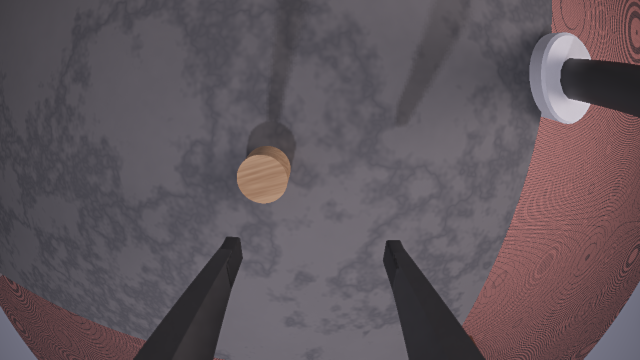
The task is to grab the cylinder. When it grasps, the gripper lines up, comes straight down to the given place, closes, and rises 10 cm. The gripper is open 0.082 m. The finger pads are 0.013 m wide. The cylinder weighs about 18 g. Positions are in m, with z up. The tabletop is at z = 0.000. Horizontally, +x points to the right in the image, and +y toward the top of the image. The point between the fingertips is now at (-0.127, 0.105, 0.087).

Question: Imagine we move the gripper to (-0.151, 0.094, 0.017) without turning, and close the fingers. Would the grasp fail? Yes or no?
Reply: Yes

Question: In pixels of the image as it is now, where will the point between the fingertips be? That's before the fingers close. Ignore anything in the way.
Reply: (284, 212)

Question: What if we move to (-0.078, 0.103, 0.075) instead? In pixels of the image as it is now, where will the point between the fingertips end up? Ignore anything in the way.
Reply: (391, 240)

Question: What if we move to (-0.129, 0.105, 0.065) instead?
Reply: (308, 231)

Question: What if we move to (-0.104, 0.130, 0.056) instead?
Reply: (348, 188)

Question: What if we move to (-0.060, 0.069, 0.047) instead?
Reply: (400, 256)
